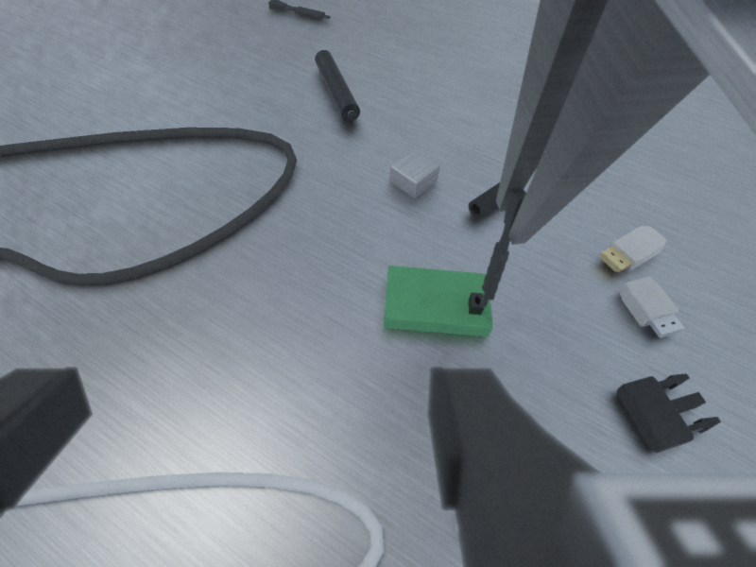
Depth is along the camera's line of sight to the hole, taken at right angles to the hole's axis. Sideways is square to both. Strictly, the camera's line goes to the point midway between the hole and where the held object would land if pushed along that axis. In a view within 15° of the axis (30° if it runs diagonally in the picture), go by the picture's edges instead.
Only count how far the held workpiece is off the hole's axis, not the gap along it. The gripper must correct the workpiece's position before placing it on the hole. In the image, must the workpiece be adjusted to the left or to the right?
To the left

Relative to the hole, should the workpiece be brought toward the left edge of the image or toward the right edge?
It should be brought toward the left edge.

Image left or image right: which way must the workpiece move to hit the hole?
Image left

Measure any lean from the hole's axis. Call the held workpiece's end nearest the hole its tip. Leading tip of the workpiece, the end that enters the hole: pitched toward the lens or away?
Toward the lens

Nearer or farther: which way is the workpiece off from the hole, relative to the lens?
Nearer

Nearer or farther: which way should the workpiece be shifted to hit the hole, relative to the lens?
Farther

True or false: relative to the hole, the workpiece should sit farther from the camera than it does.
True
